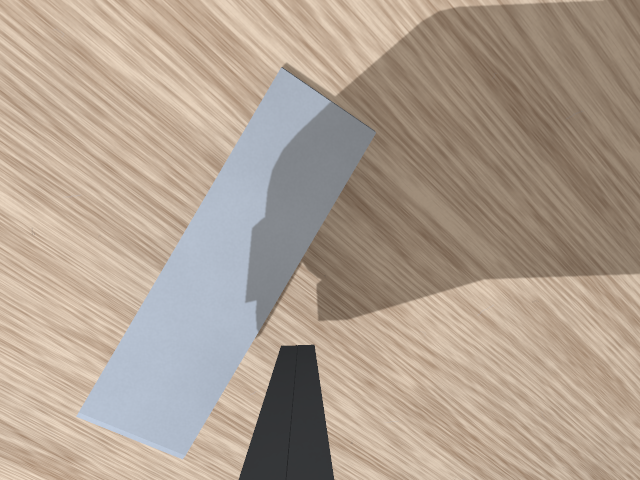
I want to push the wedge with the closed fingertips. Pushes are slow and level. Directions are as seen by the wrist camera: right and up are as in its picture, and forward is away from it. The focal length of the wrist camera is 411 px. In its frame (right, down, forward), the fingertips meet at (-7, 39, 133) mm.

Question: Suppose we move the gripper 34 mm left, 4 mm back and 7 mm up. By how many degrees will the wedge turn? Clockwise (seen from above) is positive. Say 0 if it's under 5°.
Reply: 22
